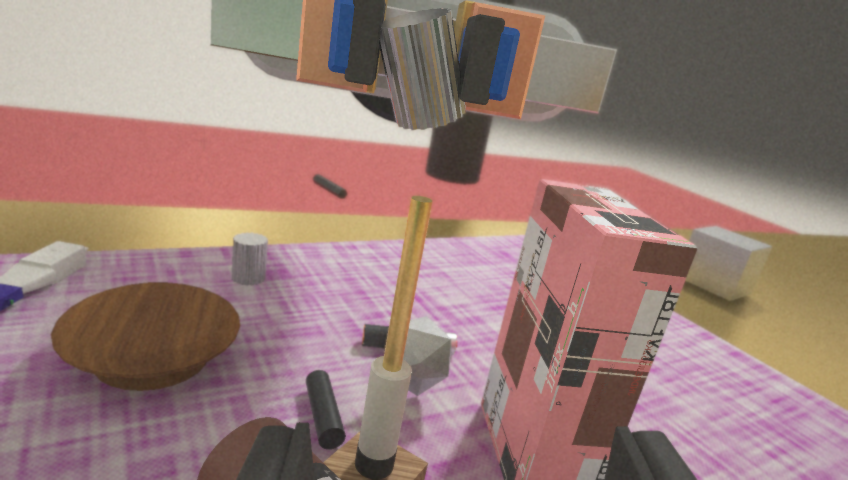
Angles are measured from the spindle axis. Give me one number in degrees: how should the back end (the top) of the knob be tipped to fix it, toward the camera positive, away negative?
-13°
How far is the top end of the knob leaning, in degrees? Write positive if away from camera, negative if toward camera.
-13°
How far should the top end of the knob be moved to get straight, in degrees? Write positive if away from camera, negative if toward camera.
+13°
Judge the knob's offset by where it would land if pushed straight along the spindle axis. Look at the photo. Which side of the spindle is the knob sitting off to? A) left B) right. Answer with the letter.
A
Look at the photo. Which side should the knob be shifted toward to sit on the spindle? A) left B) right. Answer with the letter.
B
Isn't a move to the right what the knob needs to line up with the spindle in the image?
Yes
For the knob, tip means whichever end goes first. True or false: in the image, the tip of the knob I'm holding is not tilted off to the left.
True
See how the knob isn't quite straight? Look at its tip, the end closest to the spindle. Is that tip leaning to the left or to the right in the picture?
Right
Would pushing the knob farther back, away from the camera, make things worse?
Yes
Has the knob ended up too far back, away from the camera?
Yes
